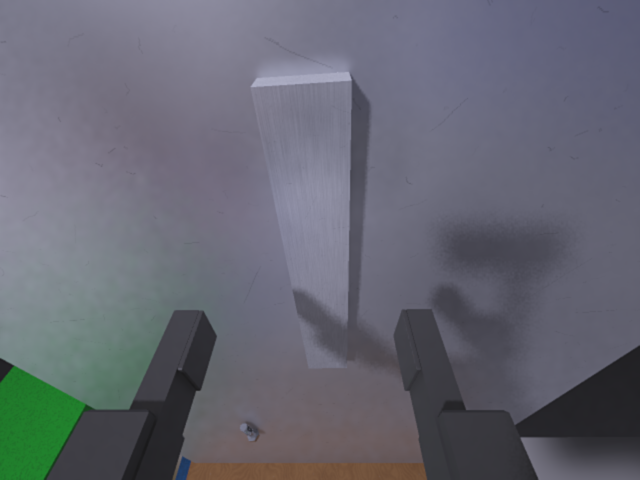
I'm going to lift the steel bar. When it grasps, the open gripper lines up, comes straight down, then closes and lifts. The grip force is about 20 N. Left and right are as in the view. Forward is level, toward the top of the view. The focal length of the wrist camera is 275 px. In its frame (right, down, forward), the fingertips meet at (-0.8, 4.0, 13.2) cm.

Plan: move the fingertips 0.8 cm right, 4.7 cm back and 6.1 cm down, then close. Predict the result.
It's held firmly, and lifts cleanly.

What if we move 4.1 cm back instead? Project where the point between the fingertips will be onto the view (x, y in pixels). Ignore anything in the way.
(306, 360)

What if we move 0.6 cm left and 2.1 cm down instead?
(294, 288)

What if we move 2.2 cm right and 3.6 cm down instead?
(344, 266)

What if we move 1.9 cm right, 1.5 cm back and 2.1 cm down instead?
(340, 303)

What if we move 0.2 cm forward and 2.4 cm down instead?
(305, 280)

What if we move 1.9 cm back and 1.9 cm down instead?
(306, 311)

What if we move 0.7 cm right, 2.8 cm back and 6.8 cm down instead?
(319, 259)

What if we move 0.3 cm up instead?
(303, 328)
